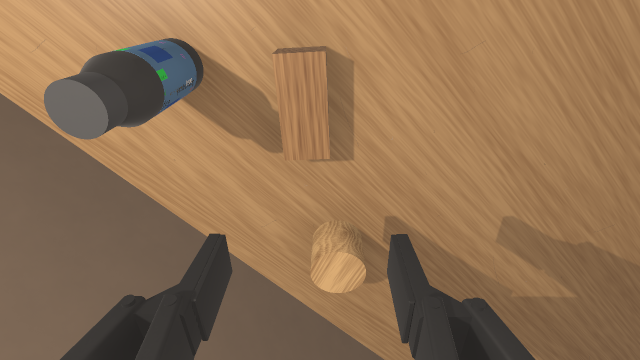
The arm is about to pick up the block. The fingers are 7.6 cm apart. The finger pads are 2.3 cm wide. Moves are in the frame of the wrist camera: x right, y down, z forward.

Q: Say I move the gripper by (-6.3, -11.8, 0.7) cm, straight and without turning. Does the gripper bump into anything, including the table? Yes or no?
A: Yes

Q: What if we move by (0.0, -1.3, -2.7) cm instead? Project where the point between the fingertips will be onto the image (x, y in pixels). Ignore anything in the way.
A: (306, 234)

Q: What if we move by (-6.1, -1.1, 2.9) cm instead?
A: (203, 222)
